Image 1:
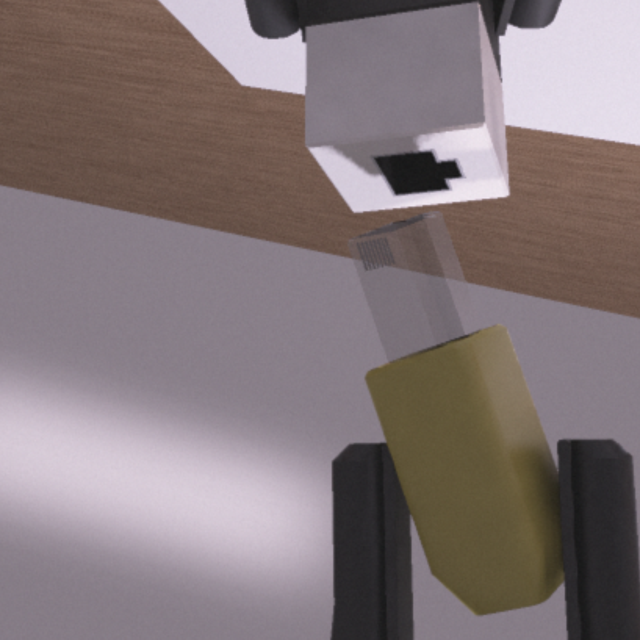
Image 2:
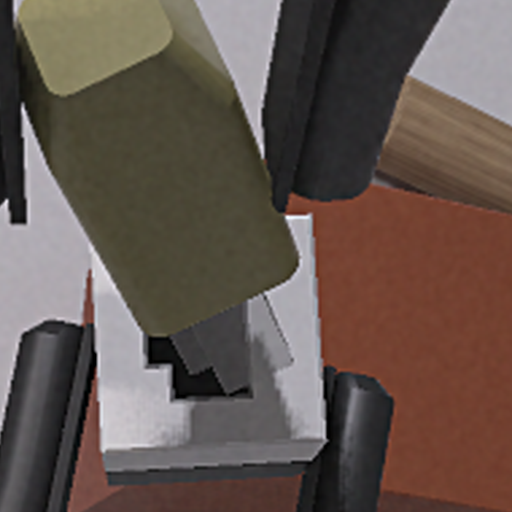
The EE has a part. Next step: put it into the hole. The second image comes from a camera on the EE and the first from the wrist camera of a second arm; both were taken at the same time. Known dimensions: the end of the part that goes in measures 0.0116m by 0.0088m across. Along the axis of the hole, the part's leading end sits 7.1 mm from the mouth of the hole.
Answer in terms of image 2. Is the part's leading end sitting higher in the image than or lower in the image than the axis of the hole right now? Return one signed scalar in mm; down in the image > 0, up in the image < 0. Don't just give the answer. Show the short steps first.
Tip at (238, 328), hole at (207, 333)
Gap along the axis ≈ 7.1 mm
Pushed straight in, it lands at (234, 342)
Its miss has a component of 9.5 px down in the image
Scale that way ≈ 10.62 px/mm
Offset = 9.5 / 10.62 = 0.9 mm
Final answer: 0.9
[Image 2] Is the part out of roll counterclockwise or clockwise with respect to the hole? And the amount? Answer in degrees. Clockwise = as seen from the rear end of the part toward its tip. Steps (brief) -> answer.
Across its tip, its midline runs from (193, 349) to (283, 308)
Matched to the hole, that would run from (190, 335) to (286, 321)
So it's rolled about 19° counterclockwise
Final answer: 19° counterclockwise
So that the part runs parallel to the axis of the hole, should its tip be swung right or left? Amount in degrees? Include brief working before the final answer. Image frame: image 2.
Tip at (238, 328)
30 mm back along its center line: (150, 142)
If it were straight, that would be at (258, 255)
The difference has a component of 106.2 px left
At about 13.46 px/mm, that's 106.2 / 13.46 = 7.9 mm
Its rear end leans asin(7.9 / 30) = 15° that way, so its tip points right
Final answer: 15° left
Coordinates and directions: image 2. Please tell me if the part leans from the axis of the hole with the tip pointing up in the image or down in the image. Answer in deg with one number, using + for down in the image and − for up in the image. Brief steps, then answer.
Tip at (238, 328)
30 mm back along its center line: (150, 142)
If it were straight, that would be at (258, 255)
The difference has a component of 121.9 px up in the image
At about 13.19 px/mm, that's 121.9 / 13.19 = 9.2 mm
Its rear end leans asin(9.2 / 30) = 18° that way, so its tip points down in the image
Final answer: 18
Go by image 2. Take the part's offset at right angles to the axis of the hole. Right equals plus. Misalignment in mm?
2.5 mm
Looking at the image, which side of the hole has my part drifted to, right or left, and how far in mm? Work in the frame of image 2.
Right, 2.5 mm
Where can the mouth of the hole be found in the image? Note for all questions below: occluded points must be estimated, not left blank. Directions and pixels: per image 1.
(412, 173)
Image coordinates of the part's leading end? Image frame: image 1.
(392, 227)
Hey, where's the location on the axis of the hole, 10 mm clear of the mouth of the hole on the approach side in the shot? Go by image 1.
(415, 250)
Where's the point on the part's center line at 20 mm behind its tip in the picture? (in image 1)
(449, 387)
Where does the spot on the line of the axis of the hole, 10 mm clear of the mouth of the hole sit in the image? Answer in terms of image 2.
(211, 313)
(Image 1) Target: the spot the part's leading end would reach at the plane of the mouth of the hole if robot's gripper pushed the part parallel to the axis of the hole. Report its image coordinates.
(391, 172)
